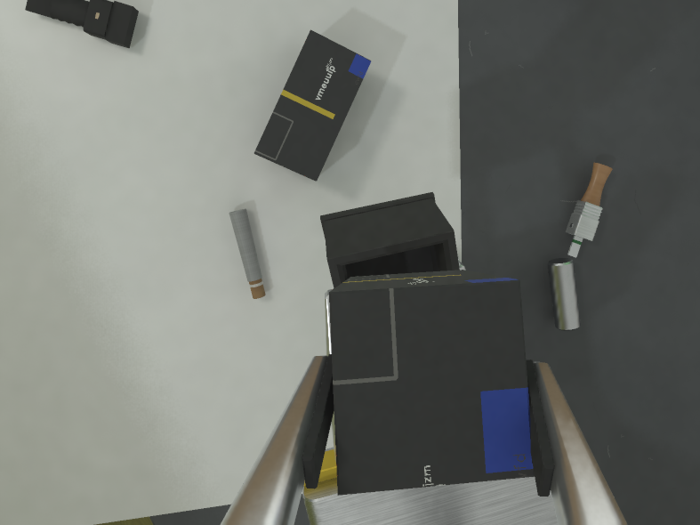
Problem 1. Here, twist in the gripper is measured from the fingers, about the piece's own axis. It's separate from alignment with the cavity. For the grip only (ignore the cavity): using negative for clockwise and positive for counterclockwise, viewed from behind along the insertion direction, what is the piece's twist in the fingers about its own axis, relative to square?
5°

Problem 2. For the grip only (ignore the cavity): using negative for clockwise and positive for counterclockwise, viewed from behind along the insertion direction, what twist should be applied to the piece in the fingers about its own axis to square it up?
-5°

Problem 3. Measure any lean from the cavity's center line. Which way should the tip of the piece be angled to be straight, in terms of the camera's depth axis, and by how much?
Toward the camera, 25°

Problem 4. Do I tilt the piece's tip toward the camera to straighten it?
Yes.

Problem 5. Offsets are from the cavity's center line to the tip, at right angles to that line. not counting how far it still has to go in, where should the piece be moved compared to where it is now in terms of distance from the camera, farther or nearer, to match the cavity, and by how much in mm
farther, 4 mm

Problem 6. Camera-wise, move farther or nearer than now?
Farther

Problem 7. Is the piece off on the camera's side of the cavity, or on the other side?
the camera's side

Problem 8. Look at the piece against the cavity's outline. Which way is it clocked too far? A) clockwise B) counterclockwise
A

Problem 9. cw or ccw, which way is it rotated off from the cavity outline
cw

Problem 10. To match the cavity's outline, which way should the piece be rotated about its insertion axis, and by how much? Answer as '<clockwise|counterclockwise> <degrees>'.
counterclockwise 9
